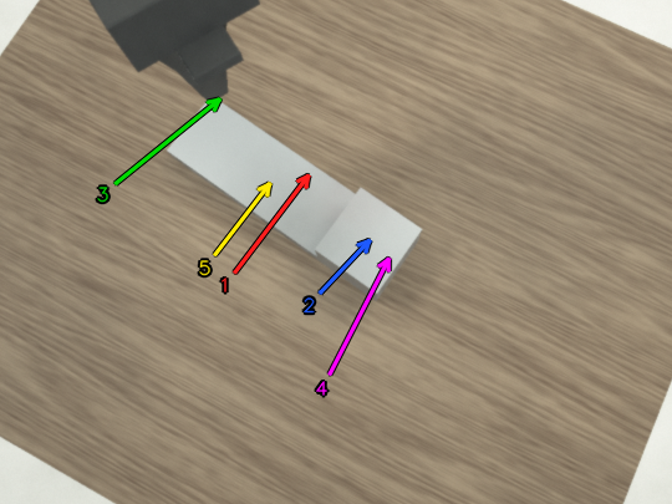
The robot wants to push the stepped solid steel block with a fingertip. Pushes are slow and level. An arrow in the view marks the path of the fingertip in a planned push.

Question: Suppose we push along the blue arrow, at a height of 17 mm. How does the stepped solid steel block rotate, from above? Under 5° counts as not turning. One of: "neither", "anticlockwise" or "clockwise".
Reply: anticlockwise
